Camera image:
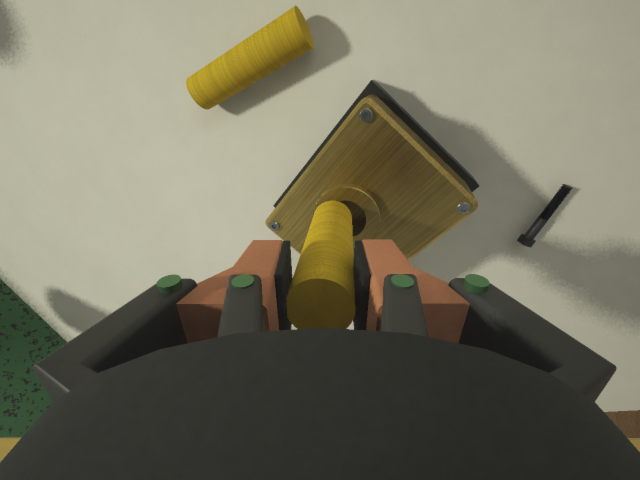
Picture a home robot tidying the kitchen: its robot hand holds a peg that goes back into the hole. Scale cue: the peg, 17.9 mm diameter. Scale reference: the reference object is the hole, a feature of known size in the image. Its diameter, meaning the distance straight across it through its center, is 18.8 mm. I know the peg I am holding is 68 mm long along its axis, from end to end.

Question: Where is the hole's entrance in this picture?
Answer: [345, 219]
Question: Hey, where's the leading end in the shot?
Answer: [332, 219]
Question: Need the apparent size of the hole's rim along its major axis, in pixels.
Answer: 40 px
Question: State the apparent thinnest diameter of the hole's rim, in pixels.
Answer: 36 px
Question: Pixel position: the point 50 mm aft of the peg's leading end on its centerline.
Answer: [324, 273]
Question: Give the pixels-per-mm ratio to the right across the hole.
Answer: 2.2
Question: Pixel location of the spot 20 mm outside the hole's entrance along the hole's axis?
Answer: [338, 239]
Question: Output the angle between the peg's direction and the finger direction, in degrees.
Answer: 6°
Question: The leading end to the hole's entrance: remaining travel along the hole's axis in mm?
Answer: 1.7 mm
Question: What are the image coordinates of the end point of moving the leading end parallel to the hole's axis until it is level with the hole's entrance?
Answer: [333, 217]
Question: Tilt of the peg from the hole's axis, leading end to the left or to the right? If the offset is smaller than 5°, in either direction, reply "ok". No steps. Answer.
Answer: left
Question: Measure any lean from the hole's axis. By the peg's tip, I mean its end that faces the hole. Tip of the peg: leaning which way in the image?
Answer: Left
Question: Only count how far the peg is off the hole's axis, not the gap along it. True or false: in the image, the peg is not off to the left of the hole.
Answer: False
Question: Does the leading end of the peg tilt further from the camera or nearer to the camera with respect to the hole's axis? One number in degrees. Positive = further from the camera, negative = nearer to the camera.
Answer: 8
